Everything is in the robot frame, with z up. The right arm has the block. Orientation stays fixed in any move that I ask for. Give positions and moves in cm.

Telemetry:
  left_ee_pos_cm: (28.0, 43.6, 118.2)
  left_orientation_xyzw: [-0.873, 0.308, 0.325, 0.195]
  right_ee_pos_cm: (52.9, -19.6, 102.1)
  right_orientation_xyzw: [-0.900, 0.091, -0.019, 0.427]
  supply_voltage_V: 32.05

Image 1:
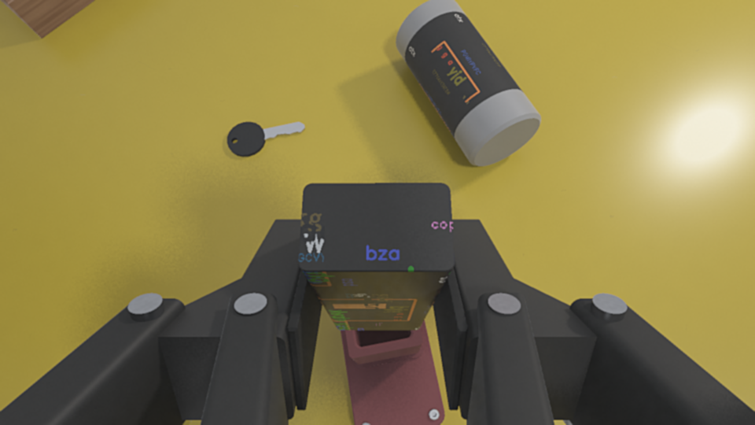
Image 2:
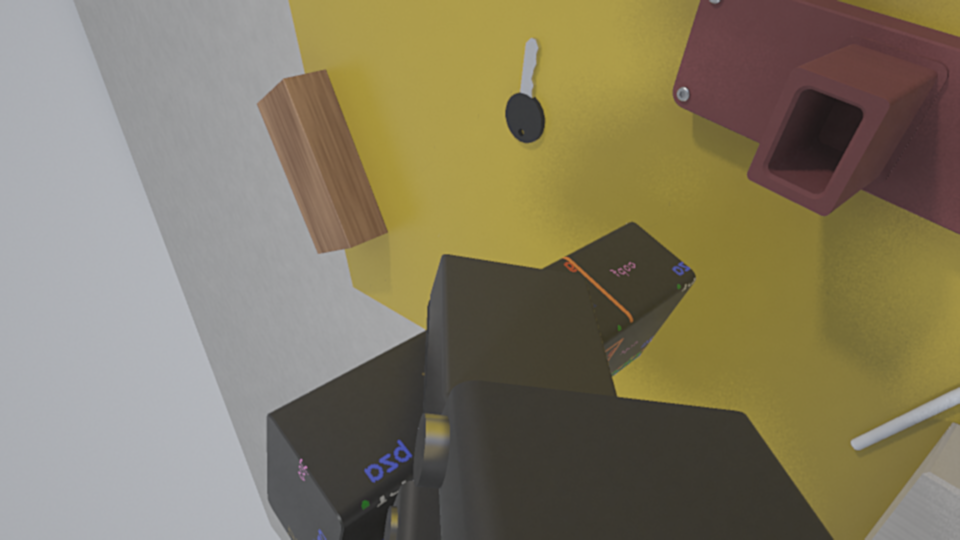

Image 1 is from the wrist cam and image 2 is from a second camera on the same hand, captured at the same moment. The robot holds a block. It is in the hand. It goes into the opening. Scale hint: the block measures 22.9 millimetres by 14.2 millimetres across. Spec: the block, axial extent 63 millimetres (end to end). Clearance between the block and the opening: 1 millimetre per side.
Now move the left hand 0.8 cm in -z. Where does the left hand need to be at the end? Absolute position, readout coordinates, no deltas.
(28.0, 43.6, 117.4)
